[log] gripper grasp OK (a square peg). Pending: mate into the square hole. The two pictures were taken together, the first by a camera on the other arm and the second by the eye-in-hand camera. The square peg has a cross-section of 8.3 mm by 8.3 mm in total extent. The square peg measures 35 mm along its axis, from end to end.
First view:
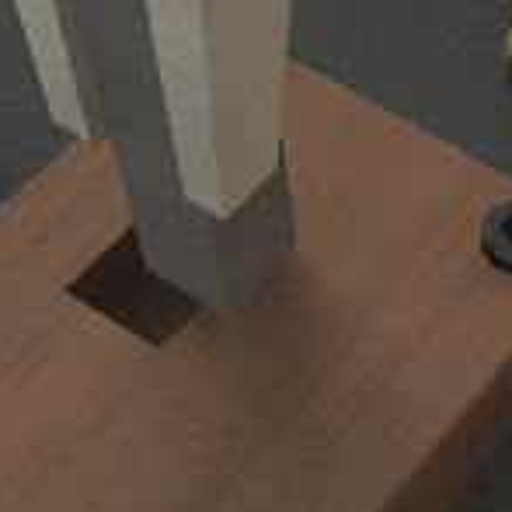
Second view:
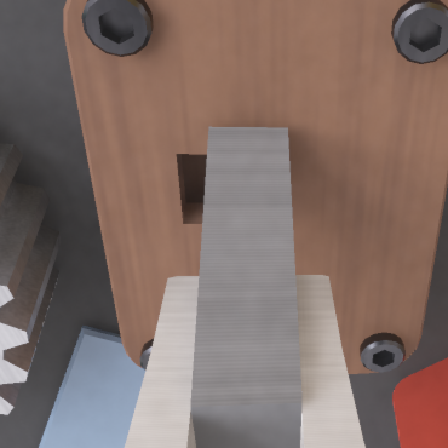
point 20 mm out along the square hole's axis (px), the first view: (129, 101)
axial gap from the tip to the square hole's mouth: 0.07 cm
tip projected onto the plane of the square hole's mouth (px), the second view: (249, 155)
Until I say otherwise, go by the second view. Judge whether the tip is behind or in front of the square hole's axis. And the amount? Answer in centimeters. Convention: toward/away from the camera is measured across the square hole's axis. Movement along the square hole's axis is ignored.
0.49 cm in front
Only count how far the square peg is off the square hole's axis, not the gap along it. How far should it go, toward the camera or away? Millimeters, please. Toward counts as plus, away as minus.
-4.9 mm
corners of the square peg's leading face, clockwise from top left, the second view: (208, 126), (287, 127), (287, 187), (213, 187)
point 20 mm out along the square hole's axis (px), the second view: (214, 309)
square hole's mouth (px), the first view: (151, 279)
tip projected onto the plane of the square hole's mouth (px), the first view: (222, 260)
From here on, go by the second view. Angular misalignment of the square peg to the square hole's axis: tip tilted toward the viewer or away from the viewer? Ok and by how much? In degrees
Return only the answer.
7° toward
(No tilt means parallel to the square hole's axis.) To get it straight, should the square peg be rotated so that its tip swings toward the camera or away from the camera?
Away from the camera
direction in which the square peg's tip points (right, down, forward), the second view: [-0.10, -0.73, 0.67]
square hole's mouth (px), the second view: (222, 190)
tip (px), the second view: (249, 158)
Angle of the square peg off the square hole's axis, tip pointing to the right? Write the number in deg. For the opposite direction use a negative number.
-1
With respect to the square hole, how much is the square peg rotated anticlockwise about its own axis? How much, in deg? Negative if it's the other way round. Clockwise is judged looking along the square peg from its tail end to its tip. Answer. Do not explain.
0
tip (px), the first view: (222, 255)
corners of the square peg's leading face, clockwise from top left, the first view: (213, 193), (298, 242), (231, 320), (146, 268)
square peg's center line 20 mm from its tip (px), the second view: (248, 293)
